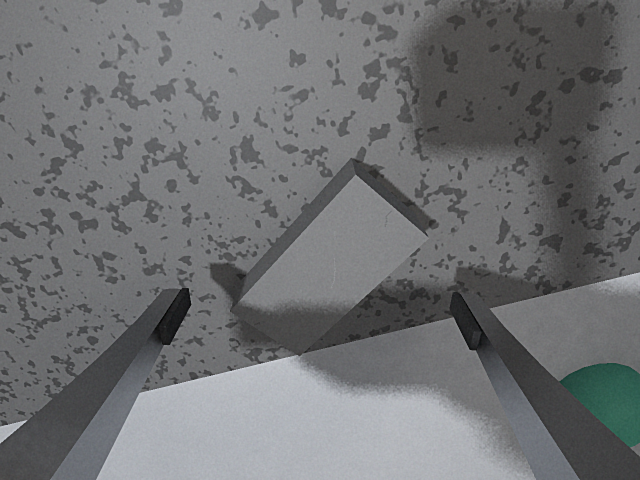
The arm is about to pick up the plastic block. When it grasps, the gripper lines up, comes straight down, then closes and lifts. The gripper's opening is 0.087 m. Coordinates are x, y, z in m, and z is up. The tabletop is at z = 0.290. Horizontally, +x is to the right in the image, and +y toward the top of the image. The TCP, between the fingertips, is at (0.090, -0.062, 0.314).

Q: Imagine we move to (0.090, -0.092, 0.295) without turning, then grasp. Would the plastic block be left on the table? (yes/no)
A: yes
